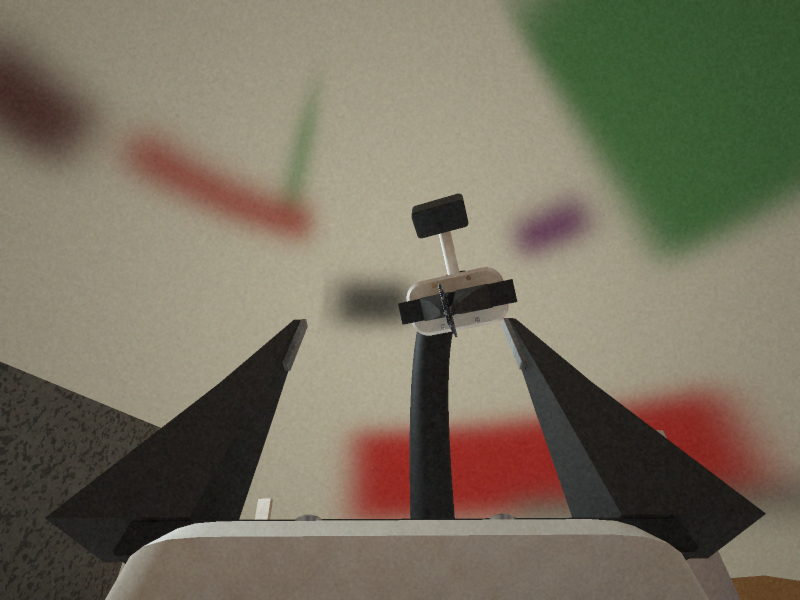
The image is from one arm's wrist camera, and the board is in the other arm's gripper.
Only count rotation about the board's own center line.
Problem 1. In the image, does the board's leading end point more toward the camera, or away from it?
Toward

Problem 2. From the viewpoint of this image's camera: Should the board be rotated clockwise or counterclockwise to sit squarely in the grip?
Clockwise

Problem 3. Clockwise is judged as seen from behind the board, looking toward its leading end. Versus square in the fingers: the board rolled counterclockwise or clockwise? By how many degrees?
4 degrees clockwise
